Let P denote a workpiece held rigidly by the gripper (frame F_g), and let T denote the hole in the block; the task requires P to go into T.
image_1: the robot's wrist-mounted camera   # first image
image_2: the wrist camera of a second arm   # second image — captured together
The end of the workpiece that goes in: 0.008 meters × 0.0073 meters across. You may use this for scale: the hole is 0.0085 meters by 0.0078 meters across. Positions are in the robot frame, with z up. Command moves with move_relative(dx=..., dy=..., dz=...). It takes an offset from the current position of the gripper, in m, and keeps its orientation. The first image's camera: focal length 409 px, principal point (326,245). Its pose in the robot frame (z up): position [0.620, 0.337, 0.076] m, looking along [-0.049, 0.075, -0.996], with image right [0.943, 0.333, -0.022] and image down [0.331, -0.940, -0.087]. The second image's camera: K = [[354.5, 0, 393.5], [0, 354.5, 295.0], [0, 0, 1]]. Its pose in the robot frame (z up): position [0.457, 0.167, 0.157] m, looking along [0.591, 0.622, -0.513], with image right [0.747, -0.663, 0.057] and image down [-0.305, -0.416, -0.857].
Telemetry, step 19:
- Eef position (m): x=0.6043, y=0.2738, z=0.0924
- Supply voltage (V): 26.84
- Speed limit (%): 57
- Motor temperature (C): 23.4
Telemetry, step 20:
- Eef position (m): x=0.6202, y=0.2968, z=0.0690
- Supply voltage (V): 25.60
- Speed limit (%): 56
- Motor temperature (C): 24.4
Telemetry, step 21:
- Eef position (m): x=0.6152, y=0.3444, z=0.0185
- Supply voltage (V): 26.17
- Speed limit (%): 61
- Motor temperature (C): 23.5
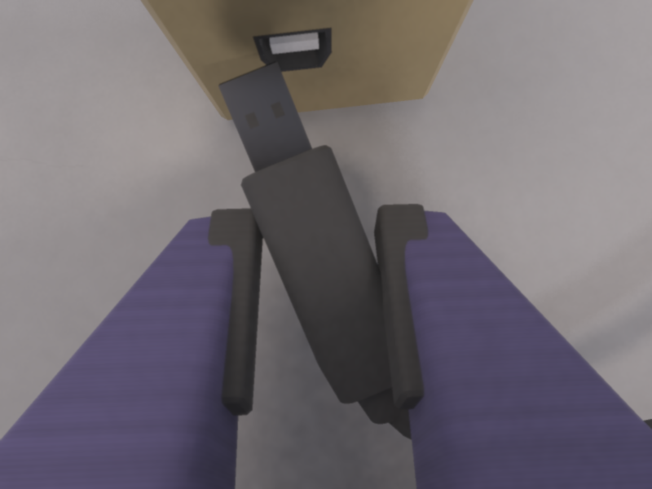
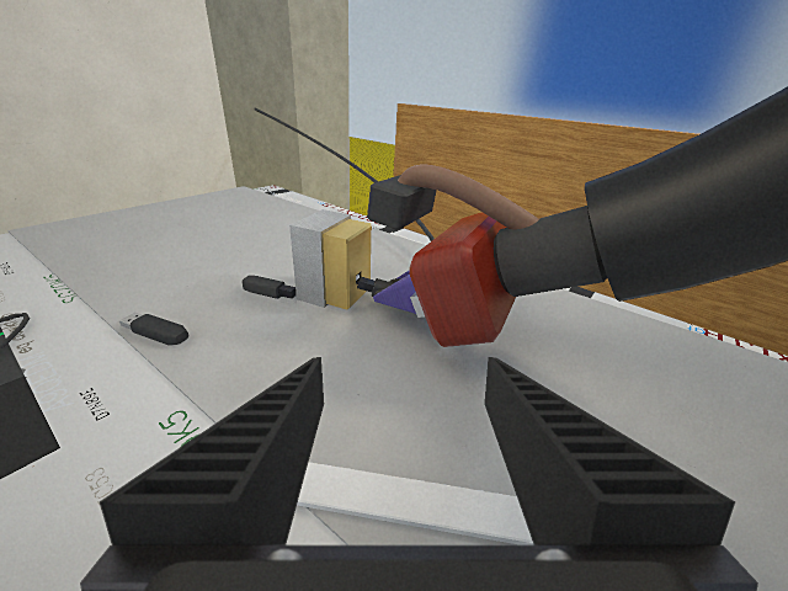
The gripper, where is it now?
x=0.6152, y=0.3444, z=0.0185
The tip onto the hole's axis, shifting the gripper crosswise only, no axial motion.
move_relative(dx=0.0058, dy=0.0027, dz=-0.0001)
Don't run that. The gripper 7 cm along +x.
move_relative(dx=0.0700, dy=0.0000, dz=0.0000)
